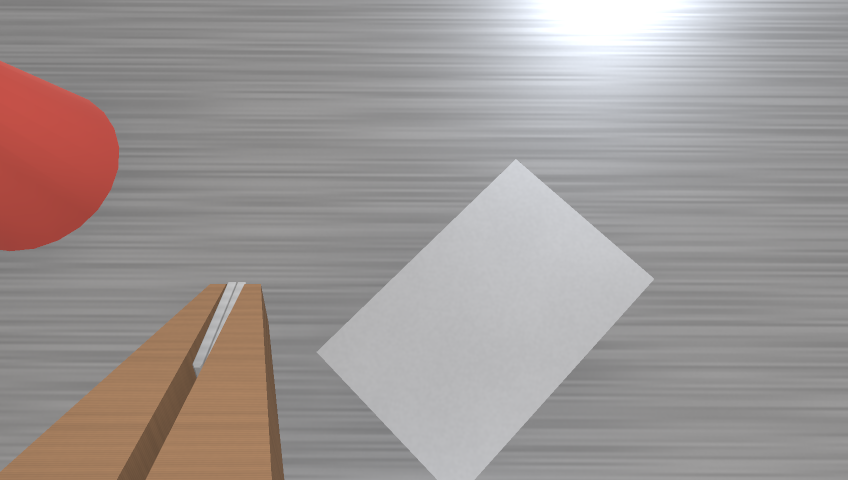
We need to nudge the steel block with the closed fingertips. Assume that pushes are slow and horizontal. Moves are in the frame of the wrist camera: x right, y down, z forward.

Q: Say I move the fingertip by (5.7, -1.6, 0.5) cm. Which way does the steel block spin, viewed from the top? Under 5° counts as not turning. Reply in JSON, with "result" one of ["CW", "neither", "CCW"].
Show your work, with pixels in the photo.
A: The push goes from (241, 299) to (504, 226).
In the photo, it goes mostly right.
The center of mass is at (478, 331). Projected to the push's height, it's at (476, 335).
The push's line passes above the center of mass.
Pushing right, above the center of mass, turns it clockwise.
Answer: {"result": "CW"}

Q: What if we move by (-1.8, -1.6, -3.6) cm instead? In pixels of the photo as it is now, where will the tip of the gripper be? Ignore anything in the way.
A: (51, 217)
